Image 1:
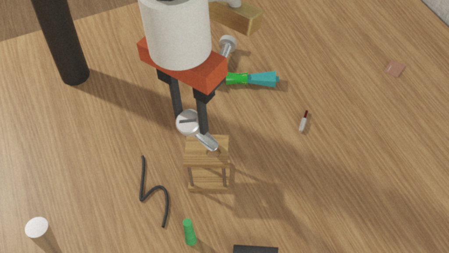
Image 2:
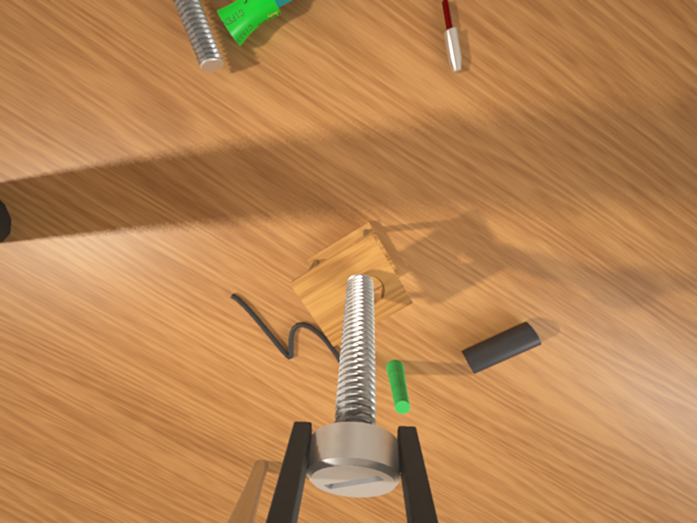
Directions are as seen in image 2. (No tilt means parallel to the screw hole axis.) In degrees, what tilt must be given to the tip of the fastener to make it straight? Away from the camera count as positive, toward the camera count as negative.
+22°

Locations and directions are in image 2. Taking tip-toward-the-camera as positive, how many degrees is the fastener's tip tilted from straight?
22 degrees

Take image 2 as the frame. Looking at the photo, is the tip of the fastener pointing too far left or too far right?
It's pointing too far right.

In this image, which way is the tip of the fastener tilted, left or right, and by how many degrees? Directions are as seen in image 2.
Right, 2 degrees

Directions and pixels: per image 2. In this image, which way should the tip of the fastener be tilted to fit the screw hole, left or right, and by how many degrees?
Left, 2 degrees

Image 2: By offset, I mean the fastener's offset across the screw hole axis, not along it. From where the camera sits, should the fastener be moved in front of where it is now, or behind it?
behind

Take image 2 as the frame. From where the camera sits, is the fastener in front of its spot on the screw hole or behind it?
in front

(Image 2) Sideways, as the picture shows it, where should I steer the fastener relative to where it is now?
Further right

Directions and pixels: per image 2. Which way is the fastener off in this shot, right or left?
It's off to the left.

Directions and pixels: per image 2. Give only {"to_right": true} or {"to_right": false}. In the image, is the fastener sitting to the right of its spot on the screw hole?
{"to_right": false}
